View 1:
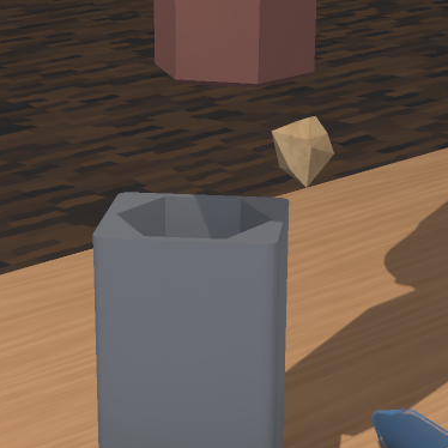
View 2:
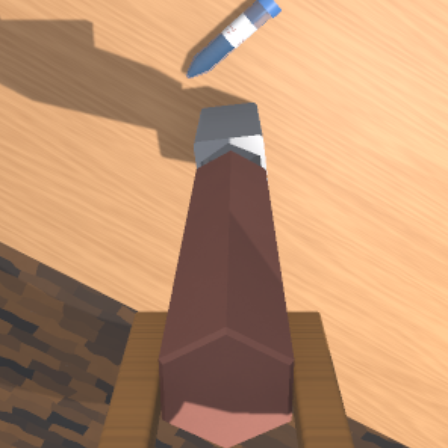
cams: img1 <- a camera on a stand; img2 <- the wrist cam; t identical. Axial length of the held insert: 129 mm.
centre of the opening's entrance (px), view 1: [193, 216]
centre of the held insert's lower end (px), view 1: [233, 72]
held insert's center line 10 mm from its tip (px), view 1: [233, 30]
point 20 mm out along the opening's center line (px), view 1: [193, 139]
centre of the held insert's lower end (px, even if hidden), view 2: [231, 186]
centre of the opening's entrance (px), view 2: [232, 175]
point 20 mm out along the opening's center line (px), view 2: [232, 189]
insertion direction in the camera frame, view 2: [0.00, -0.30, 0.96]
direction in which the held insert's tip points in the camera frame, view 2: [0.01, -0.30, 0.96]
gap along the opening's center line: 37 mm
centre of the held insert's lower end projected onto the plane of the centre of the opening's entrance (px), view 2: [231, 159]
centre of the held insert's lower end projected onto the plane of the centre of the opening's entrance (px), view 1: [231, 218]
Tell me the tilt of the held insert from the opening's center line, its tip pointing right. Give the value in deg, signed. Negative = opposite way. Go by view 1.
0
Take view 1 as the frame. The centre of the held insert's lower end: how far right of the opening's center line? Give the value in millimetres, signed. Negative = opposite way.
10
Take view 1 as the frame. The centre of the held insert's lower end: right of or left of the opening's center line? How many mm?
10 mm right
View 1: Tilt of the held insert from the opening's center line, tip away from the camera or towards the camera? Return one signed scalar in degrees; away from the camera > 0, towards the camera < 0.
0
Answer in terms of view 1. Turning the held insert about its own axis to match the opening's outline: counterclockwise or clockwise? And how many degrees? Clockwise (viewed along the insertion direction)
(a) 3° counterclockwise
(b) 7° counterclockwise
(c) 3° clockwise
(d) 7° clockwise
b
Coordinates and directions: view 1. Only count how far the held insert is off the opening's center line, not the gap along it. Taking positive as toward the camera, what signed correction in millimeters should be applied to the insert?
-2 mm
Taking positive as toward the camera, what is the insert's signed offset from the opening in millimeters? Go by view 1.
+2 mm
